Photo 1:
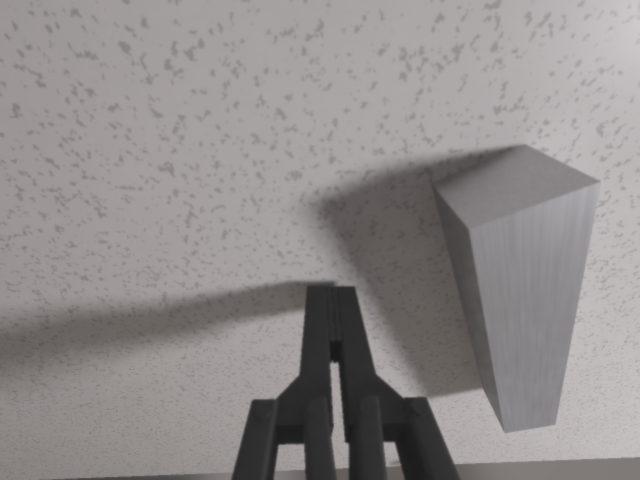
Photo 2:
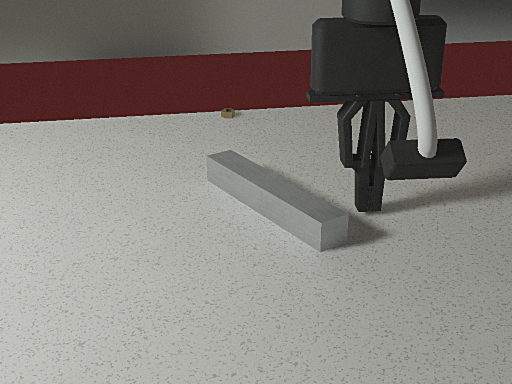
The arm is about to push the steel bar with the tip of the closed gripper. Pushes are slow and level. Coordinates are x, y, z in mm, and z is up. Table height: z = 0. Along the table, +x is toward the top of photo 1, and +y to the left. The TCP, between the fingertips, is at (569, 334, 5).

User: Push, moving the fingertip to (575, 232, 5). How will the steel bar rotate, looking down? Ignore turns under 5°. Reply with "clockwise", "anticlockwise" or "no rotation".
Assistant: clockwise

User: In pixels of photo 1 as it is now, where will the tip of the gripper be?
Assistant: (556, 285)

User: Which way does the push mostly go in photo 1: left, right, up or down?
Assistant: right

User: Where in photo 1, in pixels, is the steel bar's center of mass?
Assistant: (511, 338)

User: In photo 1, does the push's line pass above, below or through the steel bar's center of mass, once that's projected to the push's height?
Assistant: Above it
